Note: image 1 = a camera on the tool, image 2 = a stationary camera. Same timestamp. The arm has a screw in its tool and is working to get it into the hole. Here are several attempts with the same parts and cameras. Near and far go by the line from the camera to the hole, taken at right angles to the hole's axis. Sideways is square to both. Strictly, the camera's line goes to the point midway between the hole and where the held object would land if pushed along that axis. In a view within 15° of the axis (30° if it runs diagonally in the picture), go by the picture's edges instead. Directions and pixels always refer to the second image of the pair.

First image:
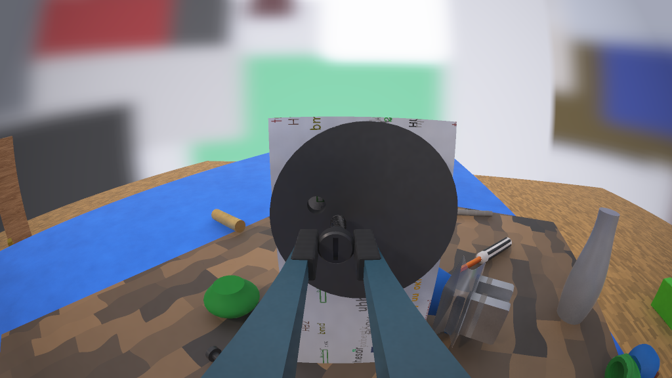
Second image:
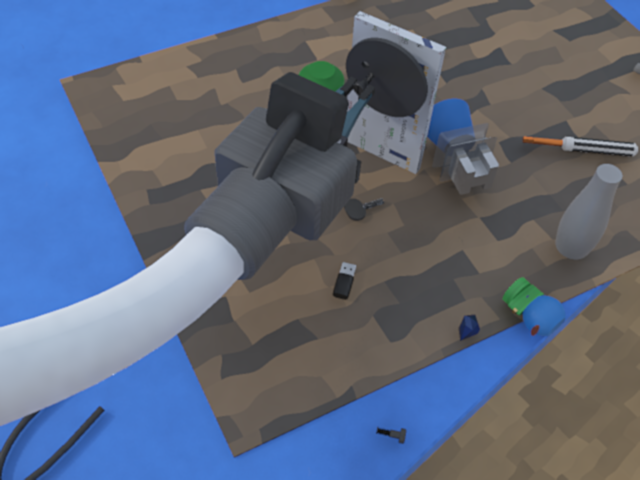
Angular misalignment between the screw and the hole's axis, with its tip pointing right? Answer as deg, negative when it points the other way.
2

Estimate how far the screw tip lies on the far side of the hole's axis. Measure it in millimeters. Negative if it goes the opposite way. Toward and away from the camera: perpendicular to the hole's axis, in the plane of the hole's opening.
1.5

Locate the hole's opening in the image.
[365, 65]

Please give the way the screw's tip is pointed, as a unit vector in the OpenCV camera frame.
[0.56, -0.65, 0.51]

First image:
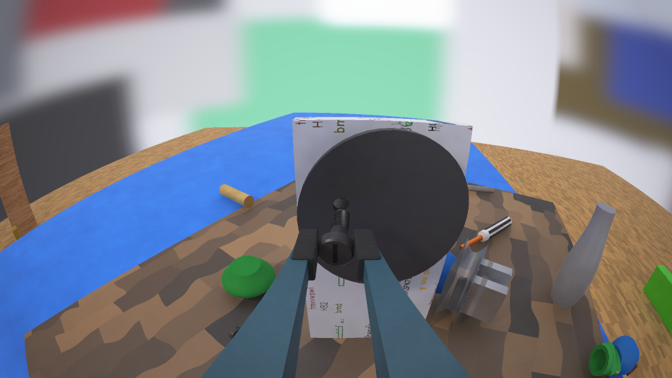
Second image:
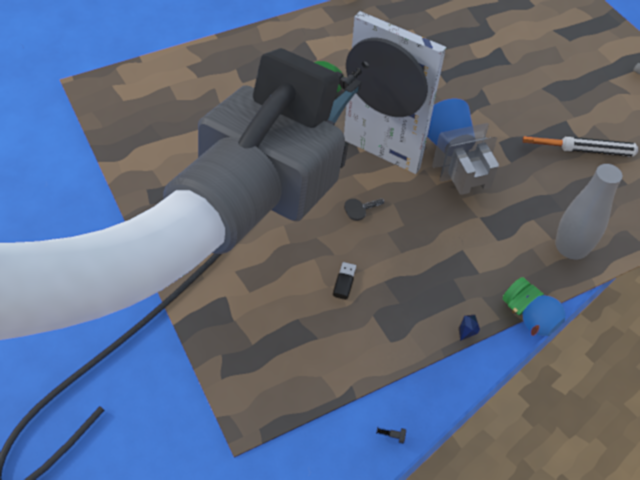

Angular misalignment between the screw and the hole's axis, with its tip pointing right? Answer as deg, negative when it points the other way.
4

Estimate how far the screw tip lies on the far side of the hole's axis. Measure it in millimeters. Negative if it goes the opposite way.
-1.2

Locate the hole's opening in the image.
[365, 65]

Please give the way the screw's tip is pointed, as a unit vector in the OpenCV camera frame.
[0.63, -0.65, 0.42]

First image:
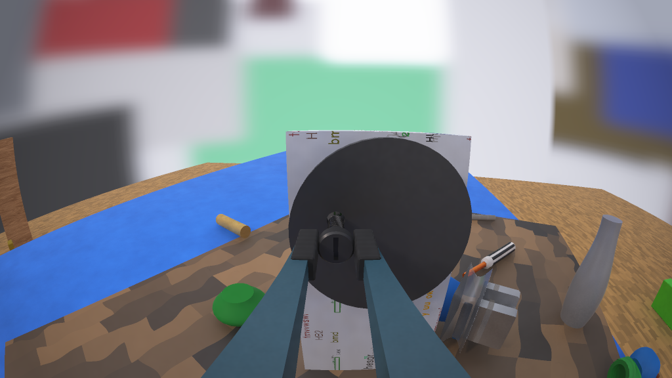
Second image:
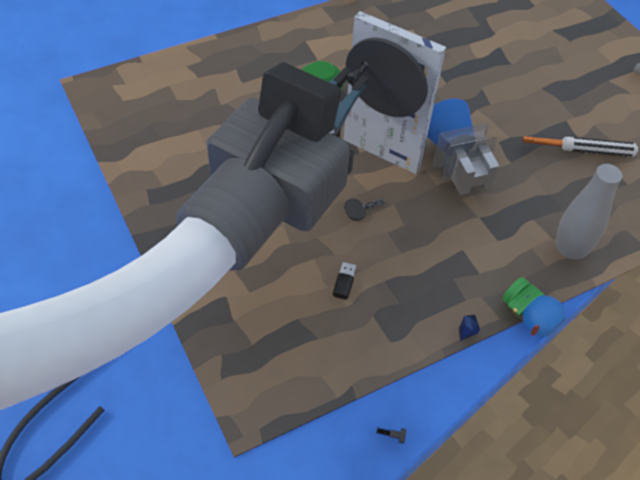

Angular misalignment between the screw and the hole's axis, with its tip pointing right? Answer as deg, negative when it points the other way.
0

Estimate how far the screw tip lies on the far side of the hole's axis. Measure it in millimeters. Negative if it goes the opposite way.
0.0

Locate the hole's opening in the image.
[365, 65]

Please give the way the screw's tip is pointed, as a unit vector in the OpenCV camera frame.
[0.52, -0.67, 0.52]

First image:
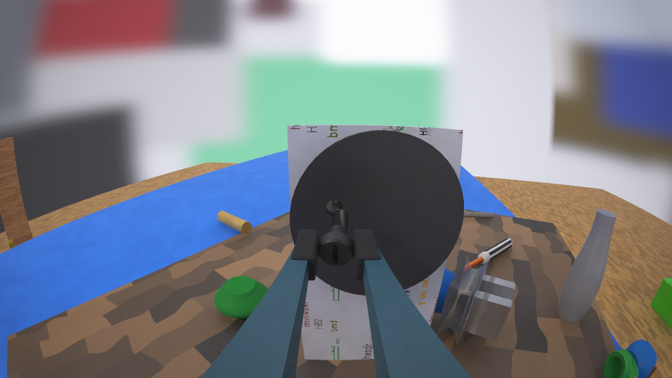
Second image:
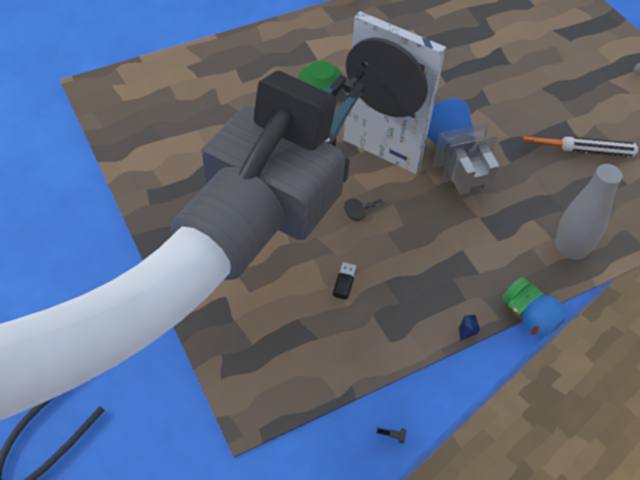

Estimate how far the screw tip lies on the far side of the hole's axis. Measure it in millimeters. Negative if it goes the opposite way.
-1.7

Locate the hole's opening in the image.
[365, 65]

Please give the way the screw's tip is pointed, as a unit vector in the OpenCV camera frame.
[0.59, -0.75, 0.29]

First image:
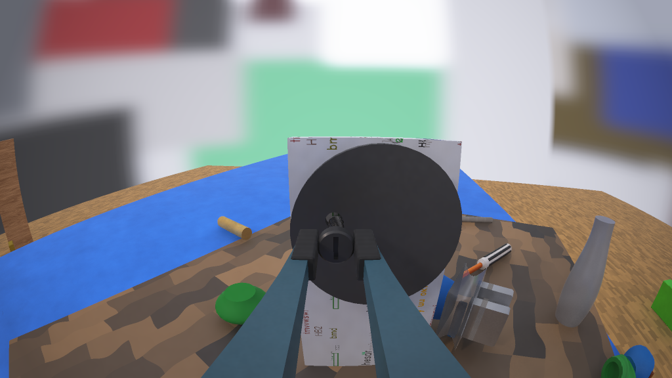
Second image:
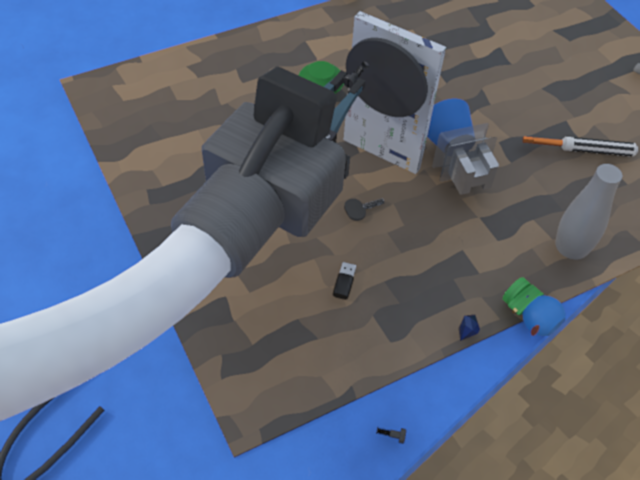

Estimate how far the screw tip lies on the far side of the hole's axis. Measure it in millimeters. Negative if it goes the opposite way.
-2.6

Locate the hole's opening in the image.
[365, 65]

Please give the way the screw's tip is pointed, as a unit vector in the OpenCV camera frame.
[0.52, -0.67, 0.53]
